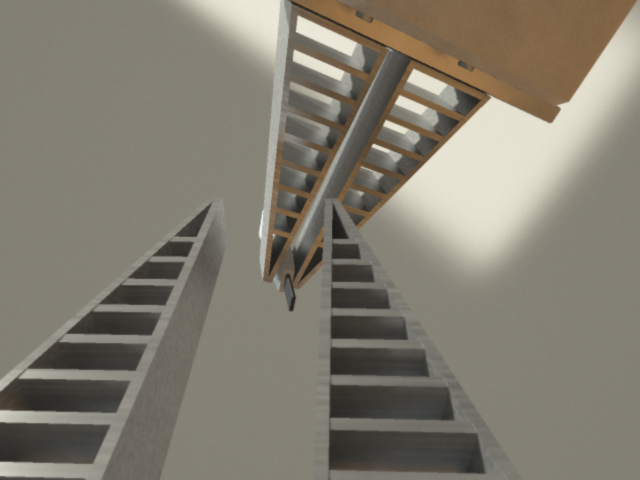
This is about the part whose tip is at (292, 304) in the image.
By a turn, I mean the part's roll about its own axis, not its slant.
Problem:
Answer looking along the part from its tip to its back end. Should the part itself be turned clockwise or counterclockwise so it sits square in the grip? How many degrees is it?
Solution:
Clockwise, 13°
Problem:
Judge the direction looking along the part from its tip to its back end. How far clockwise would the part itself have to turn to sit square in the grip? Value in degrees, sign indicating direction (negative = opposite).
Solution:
+13
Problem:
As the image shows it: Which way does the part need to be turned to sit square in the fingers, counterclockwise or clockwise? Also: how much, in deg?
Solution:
Clockwise, 13°
